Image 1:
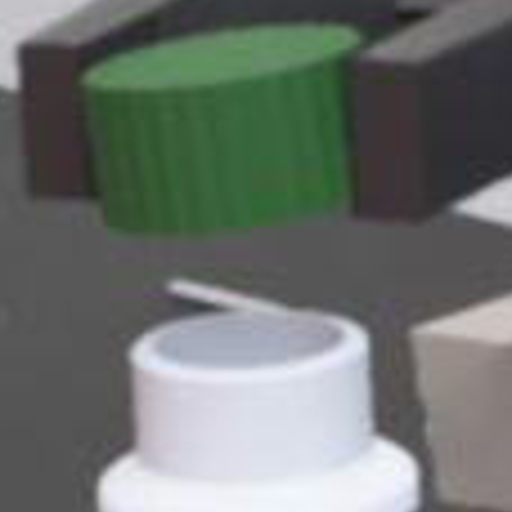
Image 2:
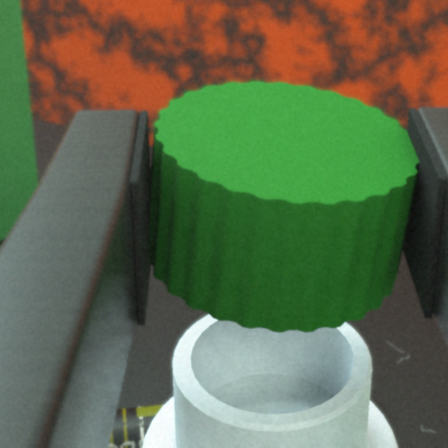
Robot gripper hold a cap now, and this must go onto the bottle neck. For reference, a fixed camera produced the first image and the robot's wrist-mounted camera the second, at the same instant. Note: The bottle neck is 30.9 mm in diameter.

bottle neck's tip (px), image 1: (248, 341)
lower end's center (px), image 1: (243, 200)
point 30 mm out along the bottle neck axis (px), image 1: (234, 120)
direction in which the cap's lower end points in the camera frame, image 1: [0.16, 0.97, 0.20]
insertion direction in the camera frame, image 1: [0.07, 0.97, 0.25]
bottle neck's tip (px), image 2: (272, 356)
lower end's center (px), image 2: (271, 253)
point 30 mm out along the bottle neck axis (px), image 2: (276, 187)
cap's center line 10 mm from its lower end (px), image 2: (280, 193)
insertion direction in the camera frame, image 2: [-0.02, 0.90, 0.43]
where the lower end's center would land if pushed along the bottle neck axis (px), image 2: (269, 357)
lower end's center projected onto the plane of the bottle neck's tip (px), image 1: (252, 341)

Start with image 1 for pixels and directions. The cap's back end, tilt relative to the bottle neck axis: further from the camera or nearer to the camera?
further

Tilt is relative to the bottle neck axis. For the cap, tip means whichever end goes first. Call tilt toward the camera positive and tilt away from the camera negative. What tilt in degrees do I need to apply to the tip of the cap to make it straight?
-3°
